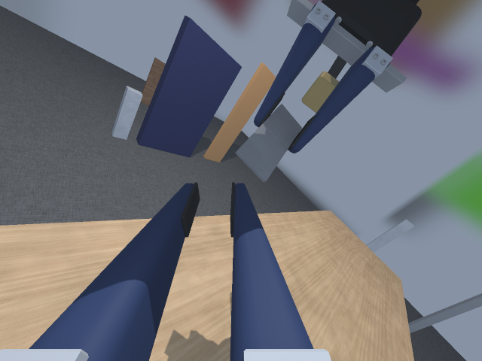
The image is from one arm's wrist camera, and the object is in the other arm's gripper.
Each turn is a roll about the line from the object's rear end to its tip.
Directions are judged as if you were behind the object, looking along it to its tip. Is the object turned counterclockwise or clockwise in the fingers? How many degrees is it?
12.1° counterclockwise
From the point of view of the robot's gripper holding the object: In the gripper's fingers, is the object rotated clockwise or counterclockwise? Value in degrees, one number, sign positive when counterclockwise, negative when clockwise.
12.1
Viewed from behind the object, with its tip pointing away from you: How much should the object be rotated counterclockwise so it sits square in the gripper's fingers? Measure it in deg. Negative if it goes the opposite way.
-12.1
